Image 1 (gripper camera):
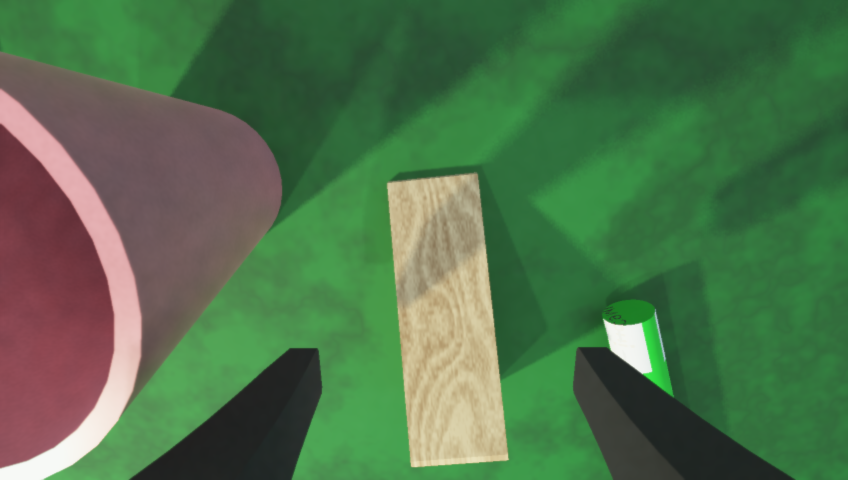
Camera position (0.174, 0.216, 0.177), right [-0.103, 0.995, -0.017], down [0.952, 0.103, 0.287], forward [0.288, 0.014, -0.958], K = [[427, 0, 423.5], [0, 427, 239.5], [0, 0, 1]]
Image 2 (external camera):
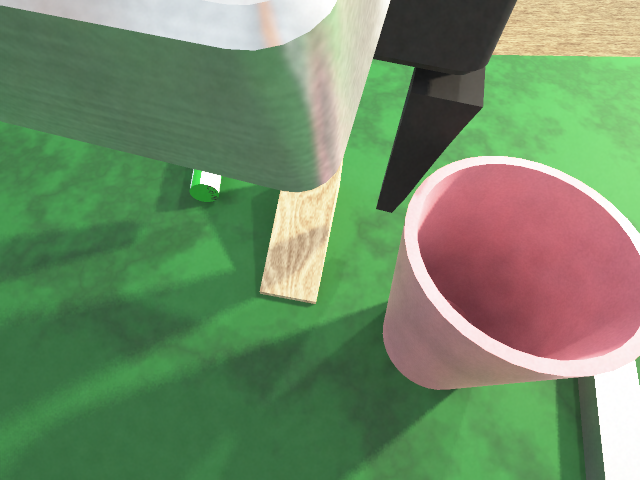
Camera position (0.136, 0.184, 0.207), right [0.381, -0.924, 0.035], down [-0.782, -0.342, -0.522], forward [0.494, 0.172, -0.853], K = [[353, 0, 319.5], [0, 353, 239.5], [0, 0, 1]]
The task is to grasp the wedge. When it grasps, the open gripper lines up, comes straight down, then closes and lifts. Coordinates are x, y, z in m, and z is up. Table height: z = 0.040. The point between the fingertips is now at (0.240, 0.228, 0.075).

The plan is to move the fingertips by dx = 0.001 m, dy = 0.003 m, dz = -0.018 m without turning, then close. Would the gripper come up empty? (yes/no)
no

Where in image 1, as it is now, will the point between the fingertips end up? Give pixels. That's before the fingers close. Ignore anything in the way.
(454, 340)

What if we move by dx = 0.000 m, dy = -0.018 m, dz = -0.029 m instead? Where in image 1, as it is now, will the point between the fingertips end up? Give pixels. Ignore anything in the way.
(389, 313)

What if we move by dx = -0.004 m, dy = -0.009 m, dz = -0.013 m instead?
(415, 329)
